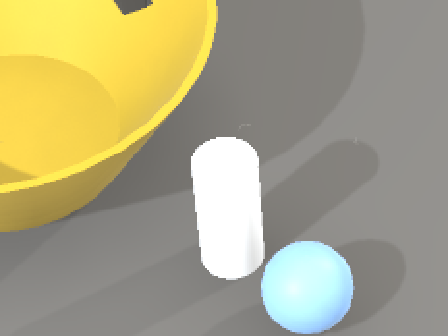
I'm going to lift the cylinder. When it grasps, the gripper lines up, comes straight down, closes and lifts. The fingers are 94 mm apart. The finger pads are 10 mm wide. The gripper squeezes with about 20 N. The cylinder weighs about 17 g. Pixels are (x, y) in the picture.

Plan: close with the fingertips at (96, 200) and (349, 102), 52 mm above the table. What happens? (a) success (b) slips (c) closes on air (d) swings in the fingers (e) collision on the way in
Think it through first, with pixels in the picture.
Way in: clear.
Between the pads: nothing. They close 3 mm short of it.
Answer: c
